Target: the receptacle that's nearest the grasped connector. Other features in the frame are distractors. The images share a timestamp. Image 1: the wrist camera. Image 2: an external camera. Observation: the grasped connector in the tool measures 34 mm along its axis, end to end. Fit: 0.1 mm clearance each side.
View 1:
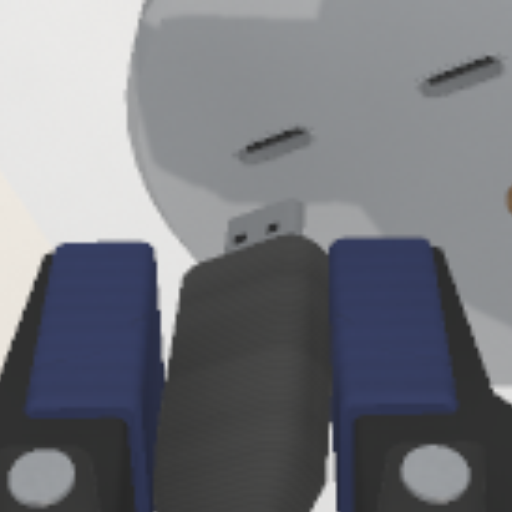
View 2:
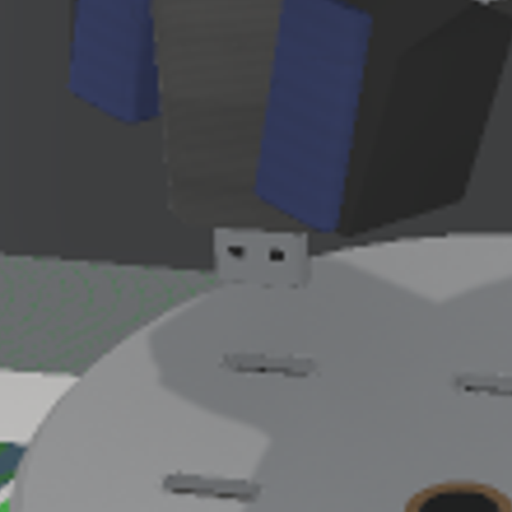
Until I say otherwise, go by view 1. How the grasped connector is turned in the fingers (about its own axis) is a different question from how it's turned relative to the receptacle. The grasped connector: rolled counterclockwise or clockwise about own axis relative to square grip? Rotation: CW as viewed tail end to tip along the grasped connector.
Counterclockwise
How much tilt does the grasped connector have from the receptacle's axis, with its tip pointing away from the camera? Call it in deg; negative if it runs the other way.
0
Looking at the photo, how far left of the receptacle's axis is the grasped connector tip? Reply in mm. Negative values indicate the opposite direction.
0.0
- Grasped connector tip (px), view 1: x=266, y=214
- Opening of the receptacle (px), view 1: x=274, y=146
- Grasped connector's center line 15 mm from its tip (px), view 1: x=251, y=345
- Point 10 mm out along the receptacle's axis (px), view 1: x=265, y=223
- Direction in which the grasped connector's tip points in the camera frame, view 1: [0.11, -0.62, 0.77]
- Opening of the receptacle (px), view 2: x=270, y=364
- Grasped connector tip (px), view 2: x=263, y=279
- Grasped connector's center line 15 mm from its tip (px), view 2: x=251, y=127
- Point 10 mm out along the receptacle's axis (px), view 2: x=262, y=268
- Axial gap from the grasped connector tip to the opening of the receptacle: 8.9 mm
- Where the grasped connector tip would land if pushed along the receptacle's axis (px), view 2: x=270, y=364
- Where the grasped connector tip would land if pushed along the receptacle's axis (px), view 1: x=274, y=146
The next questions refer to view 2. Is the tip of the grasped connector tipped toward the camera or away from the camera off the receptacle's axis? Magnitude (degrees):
0 deg
